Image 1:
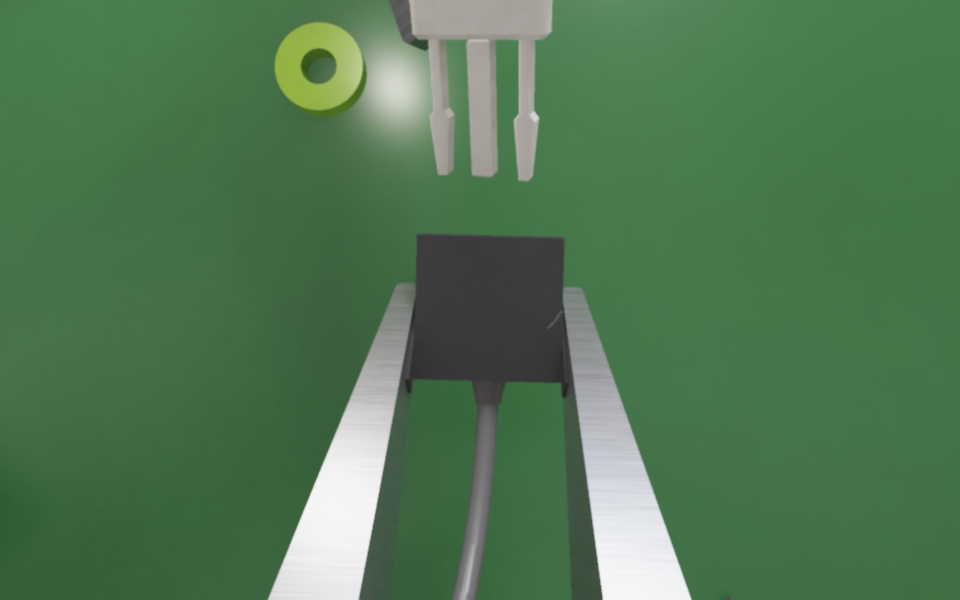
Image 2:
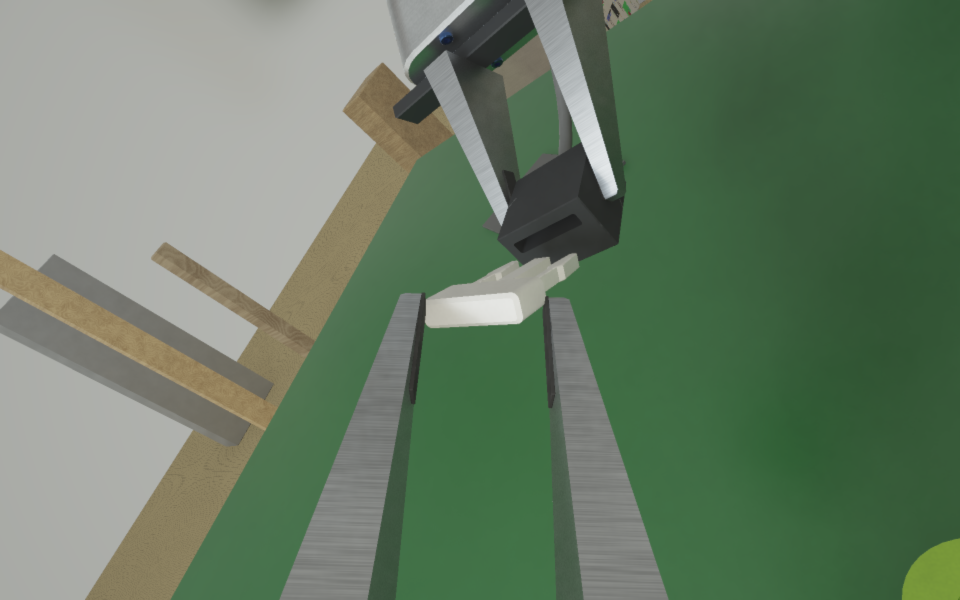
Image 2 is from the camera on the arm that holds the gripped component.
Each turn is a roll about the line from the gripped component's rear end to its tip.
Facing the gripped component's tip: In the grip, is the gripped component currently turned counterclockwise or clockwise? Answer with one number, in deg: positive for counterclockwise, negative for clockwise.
-17
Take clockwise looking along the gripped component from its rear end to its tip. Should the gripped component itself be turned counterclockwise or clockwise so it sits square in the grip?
clockwise
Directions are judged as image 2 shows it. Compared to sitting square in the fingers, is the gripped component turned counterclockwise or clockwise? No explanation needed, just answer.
counterclockwise
